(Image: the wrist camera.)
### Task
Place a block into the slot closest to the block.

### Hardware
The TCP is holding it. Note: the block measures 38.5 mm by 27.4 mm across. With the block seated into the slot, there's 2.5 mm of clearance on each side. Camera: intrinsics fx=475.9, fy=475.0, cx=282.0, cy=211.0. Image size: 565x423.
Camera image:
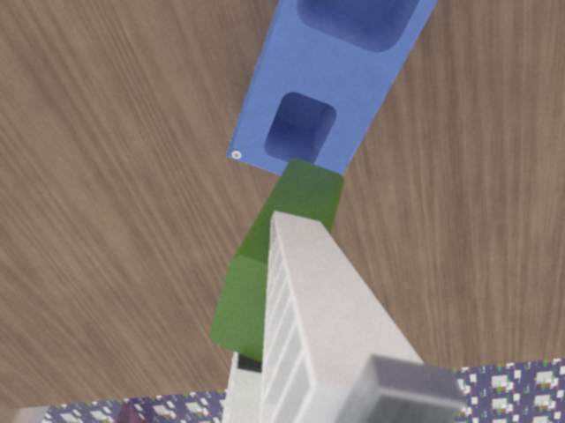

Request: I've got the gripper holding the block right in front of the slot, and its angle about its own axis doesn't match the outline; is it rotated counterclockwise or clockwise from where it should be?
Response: It's rotated 5.3° counterclockwise from where it should be.

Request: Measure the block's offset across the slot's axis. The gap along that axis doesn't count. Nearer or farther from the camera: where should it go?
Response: nearer

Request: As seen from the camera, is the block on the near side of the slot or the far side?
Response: far

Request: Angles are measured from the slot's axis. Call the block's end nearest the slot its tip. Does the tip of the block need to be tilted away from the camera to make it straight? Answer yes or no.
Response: no

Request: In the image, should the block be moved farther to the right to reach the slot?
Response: No

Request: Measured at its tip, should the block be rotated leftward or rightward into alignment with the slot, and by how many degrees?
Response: Leftward, 9.1°

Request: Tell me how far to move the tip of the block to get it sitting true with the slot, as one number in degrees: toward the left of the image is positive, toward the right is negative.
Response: 9.1°
